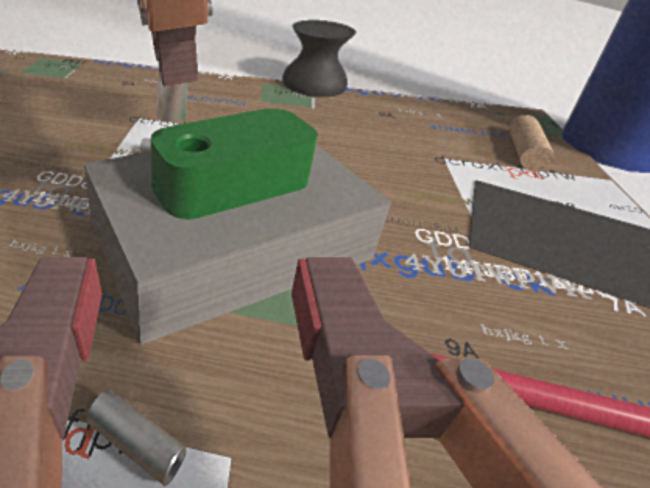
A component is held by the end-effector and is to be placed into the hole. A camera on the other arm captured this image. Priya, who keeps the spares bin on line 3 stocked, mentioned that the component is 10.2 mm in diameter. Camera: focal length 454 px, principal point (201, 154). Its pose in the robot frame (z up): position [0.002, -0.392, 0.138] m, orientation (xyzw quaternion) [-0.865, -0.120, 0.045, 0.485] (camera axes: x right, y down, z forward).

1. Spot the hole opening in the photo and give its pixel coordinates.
(193, 142)
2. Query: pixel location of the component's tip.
(171, 115)
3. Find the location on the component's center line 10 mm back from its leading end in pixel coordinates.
(173, 90)
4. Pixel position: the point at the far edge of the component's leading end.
(171, 108)
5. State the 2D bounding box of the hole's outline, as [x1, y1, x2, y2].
[178, 135, 208, 150]
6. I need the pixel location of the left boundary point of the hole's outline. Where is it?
(178, 142)
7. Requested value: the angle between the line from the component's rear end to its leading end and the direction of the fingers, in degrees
11
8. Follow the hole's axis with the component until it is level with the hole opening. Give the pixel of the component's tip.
(171, 143)
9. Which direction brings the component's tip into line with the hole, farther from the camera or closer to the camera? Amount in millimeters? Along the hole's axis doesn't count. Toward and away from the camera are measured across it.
0.6 mm farther
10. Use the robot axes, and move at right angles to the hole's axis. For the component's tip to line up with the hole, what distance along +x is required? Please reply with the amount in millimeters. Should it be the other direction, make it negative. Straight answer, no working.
7.8
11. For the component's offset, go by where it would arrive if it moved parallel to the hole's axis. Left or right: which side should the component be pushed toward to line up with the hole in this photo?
right
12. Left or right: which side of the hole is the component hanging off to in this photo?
left
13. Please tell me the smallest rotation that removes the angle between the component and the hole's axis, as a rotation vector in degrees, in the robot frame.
[-1, -4, 0]
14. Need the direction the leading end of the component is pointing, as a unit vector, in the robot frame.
[-0.07, 0.01, -1.00]
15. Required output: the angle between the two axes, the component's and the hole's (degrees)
4
